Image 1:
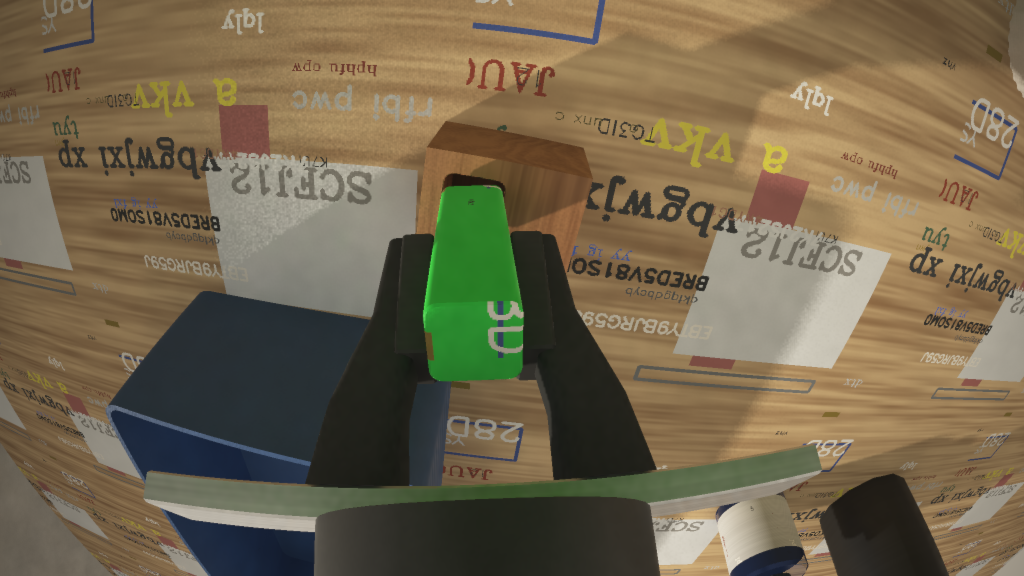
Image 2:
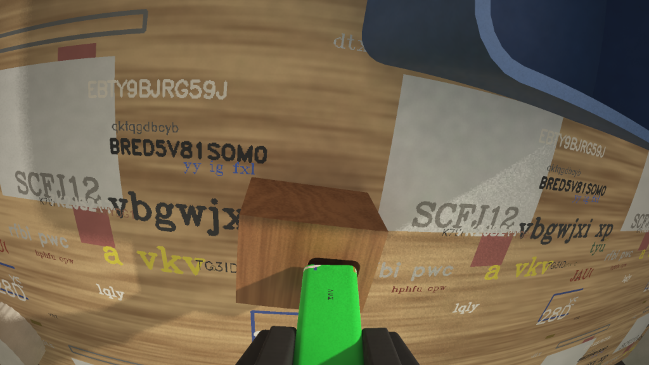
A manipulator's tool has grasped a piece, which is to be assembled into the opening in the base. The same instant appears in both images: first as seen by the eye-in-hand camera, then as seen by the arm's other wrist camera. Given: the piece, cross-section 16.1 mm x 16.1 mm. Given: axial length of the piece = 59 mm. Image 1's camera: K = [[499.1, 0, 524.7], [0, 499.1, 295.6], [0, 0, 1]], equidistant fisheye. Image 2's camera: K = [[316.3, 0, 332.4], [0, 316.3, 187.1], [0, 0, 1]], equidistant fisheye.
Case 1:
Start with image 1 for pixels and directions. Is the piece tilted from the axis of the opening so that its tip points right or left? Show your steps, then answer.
Tip at [472, 213]
50 mm back along its center line: [473, 314]
If it were straight, that would be at [442, 325]
The difference has a component of 27.5 px right
At about 5.48 px/mm, that's 27.5 / 5.48 = 5.0 mm
Its back end leans asin(5.0 / 50) = 6° that way, so its tip points left
=> Left
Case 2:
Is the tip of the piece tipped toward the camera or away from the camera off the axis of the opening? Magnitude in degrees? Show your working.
If it were straight, the piece would be seen about 25° from end-on
It's seen about 21° from end-on
Its back end leans 25 - 21 = 4° toward the camera, so its tip points away from the camera
=> Away, 4 degrees
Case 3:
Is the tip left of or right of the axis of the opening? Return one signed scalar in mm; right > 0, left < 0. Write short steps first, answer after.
Tip at [472, 213], opening at [471, 205]
Gap along the axis ≈ 2.9 mm
Pushed straight in, it lands at [473, 209]
Its miss has a component of 3.3 px right
Scale that way ≈ 3.64 px/mm
Offset = 3.3 / 3.64 = 0.9 mm
=> 0.9
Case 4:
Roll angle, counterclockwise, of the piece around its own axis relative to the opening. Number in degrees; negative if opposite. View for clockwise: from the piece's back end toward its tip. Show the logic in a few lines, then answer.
Across its tip, its midline runs from [444, 214] to [500, 213]
Matched to the opening, that would run from [444, 209] to [500, 217]
So it's rolled about 10° counterclockwise
=> 10
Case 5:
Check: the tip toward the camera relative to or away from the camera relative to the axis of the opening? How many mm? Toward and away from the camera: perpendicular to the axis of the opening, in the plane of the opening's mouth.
Away, 0.9 mm
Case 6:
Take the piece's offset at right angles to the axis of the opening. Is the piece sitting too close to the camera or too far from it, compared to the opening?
Too far
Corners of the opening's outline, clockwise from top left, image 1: [445, 172], [506, 183], [496, 237], [437, 227]
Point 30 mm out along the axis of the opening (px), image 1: [455, 258]
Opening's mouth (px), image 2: [330, 280]
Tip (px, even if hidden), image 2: [329, 283]
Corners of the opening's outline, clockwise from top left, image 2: [309, 257], [361, 261], [349, 300], [301, 297]
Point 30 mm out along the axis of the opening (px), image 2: [343, 353]
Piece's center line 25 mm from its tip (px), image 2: [328, 347]
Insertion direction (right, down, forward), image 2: [-0.12, -0.39, 0.91]
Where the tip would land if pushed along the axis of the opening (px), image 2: [328, 277]
